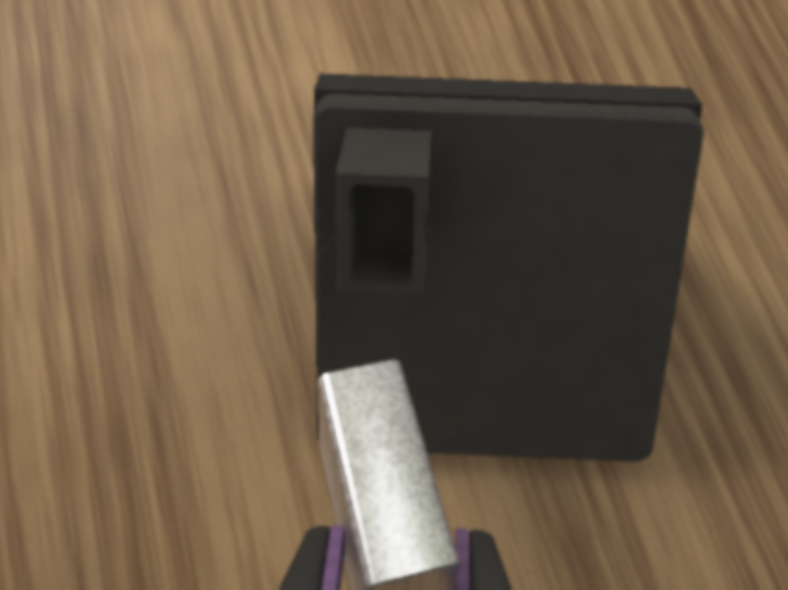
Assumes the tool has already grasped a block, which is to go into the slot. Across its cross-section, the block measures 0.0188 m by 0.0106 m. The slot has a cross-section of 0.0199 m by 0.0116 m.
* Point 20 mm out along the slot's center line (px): [373, 295]
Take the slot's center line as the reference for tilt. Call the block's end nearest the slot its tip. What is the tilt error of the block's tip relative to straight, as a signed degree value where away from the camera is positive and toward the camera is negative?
-20.6°
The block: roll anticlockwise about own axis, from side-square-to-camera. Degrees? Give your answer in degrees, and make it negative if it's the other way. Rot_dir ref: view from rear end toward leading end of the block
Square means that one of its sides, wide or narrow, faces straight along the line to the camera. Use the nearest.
-7.9
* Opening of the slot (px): [381, 235]
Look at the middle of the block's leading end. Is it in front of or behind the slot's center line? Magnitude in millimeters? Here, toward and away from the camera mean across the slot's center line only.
In front, 1.9 mm
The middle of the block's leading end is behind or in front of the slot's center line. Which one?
In front
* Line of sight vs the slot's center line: 28.7°
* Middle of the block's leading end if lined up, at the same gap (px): [357, 416]
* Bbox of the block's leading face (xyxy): [317, 357, 400, 448]
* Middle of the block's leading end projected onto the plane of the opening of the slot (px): [382, 226]
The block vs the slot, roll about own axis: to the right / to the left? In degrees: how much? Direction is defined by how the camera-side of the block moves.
Left, 1.2°
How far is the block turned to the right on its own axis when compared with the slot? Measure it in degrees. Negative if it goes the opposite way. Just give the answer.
-1.2
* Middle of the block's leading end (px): [358, 404]
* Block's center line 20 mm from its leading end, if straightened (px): [343, 520]
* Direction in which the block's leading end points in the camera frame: [-0.27, -0.69, 0.67]
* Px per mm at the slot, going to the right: 5.6
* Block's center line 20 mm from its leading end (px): [396, 554]
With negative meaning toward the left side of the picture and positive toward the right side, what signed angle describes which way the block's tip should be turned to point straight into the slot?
+19.5°
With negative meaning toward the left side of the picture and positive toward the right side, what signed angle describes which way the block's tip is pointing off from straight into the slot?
-19.5°
